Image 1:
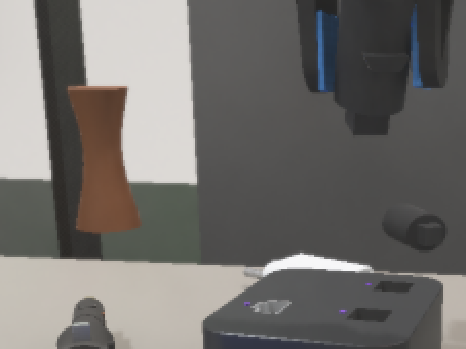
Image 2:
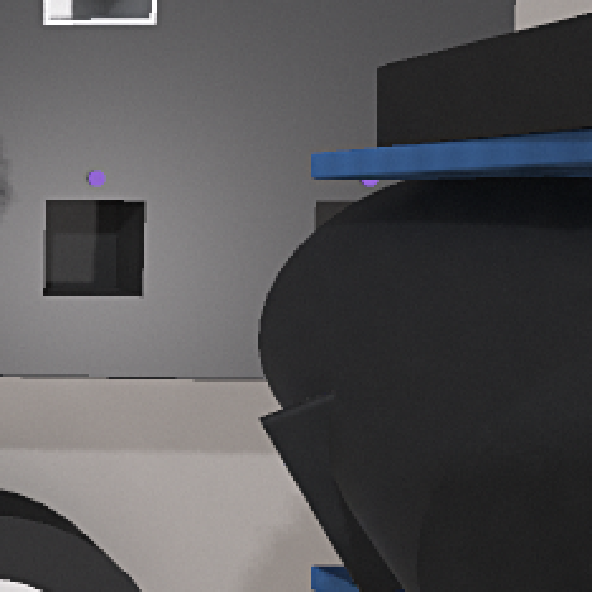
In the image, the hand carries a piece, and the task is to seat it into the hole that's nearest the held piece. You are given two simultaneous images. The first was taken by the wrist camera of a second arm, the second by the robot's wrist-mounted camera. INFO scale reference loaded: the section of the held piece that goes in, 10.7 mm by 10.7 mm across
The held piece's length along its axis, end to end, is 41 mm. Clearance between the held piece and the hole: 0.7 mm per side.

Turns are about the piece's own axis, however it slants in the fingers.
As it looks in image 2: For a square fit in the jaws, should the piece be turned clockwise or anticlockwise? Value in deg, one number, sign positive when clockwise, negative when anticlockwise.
28
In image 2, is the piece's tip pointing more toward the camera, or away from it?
Away
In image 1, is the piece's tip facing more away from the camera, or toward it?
Away
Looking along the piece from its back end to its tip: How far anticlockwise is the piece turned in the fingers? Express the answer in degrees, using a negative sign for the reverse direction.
28
